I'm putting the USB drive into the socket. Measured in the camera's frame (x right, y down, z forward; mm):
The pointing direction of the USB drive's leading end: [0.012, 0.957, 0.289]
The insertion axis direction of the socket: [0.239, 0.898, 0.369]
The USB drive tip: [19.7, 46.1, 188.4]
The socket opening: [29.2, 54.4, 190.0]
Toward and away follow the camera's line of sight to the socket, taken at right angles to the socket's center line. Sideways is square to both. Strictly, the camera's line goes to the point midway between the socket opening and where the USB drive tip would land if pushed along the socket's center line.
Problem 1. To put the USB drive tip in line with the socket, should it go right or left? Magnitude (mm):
Right, 7.2 mm

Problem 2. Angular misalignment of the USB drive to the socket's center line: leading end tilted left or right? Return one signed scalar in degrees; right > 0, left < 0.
-13

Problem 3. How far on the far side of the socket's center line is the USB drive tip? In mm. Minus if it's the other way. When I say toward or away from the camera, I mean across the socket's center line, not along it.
1.9

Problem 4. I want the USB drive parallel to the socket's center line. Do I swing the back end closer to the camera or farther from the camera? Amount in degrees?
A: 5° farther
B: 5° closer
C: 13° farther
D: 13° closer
B
